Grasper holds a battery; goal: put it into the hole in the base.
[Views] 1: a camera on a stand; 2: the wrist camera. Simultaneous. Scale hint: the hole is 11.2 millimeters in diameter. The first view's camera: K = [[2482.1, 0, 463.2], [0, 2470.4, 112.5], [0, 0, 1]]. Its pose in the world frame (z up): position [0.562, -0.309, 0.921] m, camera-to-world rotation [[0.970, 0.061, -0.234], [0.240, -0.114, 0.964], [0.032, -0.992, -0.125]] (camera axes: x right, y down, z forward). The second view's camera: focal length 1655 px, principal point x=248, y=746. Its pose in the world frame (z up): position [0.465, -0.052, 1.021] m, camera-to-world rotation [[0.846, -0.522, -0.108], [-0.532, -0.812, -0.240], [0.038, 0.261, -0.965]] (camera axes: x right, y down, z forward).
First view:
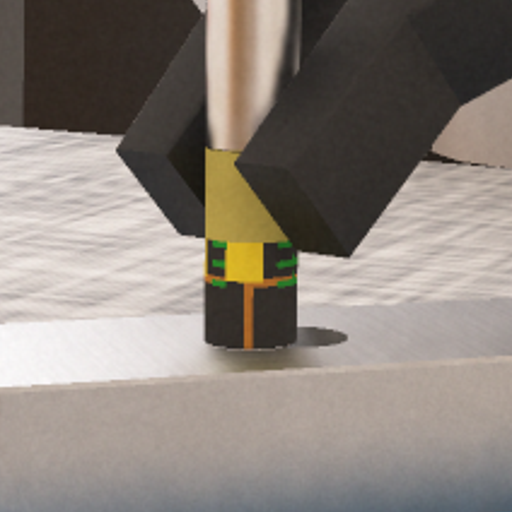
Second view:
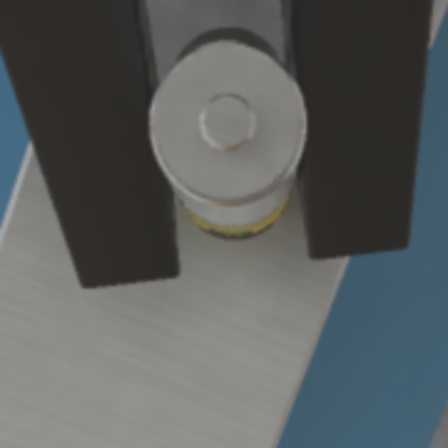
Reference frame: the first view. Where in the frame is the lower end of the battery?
x=250, y=343
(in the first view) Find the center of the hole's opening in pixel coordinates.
x=300, y=336
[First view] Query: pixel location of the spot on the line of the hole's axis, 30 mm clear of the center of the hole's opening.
x=306, y=80
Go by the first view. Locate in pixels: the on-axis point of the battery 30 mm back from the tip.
x=253, y=80
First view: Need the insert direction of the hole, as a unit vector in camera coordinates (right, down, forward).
[-0.03, 0.99, 0.13]
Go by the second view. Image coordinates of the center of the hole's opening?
x=229, y=92
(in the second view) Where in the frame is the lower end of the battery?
x=234, y=181
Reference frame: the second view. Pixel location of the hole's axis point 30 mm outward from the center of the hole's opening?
x=239, y=43
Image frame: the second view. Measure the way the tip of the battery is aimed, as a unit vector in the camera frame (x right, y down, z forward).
[0.00, -0.24, 0.97]
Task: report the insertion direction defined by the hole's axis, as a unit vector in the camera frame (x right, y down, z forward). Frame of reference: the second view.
[-0.04, -0.26, 0.96]
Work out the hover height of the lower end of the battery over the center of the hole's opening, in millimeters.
0.4 mm
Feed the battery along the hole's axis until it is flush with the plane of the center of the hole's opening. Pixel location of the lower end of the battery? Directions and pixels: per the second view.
x=234, y=182
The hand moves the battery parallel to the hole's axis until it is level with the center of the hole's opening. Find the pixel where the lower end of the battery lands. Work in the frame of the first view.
x=250, y=346
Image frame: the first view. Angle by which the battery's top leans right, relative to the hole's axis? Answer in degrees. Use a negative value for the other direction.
-1
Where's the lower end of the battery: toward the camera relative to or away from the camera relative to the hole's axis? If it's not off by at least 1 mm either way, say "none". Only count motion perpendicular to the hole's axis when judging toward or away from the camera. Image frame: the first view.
toward
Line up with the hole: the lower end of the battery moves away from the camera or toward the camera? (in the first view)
away
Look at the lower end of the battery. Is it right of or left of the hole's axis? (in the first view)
left
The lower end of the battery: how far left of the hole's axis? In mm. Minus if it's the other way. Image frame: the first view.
5.7
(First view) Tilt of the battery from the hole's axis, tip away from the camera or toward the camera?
toward
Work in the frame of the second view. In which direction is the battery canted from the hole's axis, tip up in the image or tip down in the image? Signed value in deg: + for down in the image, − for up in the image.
1
